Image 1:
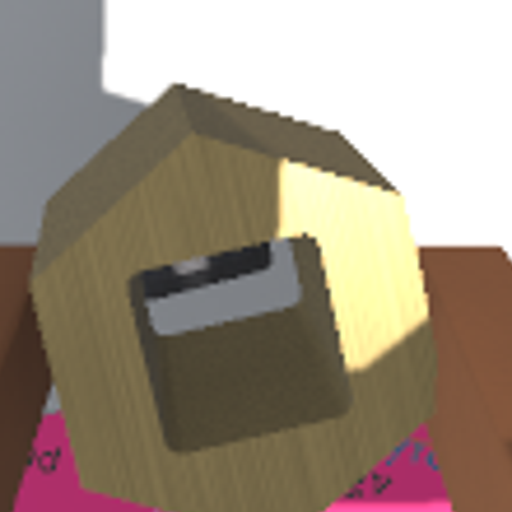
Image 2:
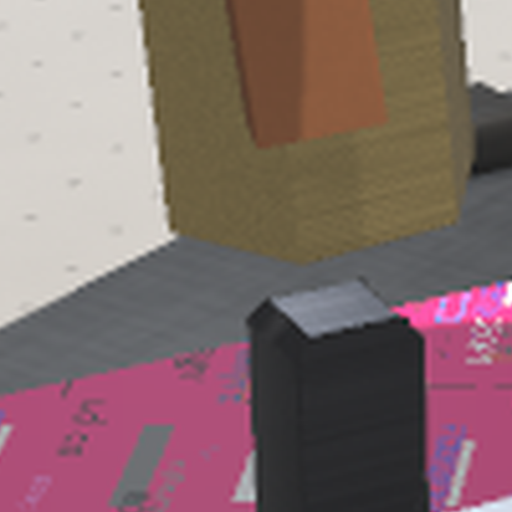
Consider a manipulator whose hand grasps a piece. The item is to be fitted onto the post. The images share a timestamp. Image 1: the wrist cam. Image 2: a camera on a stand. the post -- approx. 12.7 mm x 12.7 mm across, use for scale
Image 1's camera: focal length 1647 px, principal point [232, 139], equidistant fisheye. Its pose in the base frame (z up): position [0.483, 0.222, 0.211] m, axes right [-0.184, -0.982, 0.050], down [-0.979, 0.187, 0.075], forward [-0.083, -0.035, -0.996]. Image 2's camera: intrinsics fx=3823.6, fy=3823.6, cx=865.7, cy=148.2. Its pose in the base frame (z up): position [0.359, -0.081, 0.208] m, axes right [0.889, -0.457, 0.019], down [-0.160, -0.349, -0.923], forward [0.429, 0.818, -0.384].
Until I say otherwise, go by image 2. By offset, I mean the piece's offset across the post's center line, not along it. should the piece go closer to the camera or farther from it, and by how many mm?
farther from the camera, 1.4 mm

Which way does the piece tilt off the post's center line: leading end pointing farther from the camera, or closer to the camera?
farther

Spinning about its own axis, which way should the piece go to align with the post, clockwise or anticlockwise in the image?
It should go anticlockwise.

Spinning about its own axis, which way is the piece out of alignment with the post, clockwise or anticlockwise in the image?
It's out clockwise.

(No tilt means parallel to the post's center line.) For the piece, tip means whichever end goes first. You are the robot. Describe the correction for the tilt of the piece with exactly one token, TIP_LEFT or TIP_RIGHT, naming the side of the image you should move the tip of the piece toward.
TIP_LEFT

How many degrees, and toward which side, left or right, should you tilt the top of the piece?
4 degrees, right
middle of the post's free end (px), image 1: [193, 223]
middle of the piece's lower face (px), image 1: [212, 248]
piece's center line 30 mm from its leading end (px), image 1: [240, 341]
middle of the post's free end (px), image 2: [334, 308]
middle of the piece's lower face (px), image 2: [324, 193]
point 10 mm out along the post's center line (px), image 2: [330, 207]
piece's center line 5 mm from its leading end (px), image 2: [319, 142]
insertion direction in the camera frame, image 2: [-0.02, 0.92, 0.38]
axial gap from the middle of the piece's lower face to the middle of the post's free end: 12.0 mm
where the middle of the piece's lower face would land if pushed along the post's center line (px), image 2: [329, 315]
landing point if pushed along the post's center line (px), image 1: [207, 230]

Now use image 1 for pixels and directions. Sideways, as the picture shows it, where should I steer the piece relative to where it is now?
Further left

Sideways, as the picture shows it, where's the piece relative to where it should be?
Too far right
